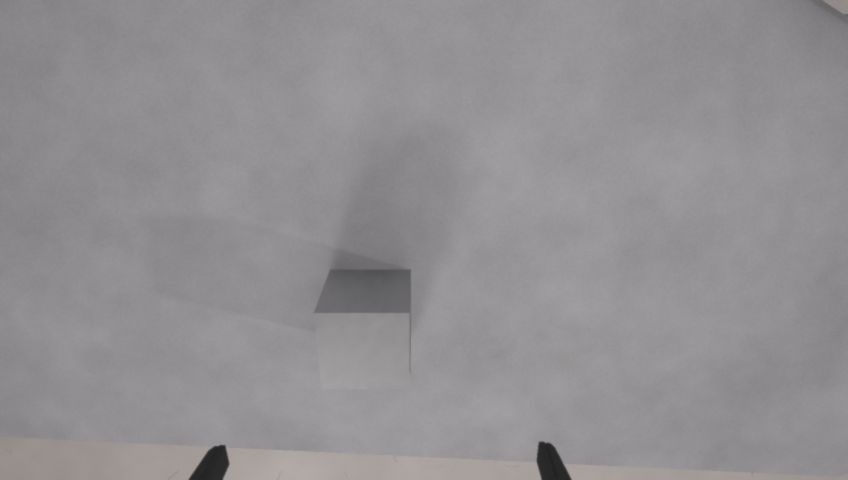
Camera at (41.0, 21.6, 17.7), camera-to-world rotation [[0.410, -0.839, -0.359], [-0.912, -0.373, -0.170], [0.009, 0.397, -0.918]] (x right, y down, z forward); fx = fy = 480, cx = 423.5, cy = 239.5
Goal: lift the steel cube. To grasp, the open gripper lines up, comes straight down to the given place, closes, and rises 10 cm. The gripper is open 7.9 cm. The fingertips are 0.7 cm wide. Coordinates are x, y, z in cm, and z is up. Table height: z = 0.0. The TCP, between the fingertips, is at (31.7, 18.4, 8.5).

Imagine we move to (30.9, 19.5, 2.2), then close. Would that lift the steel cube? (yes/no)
yes
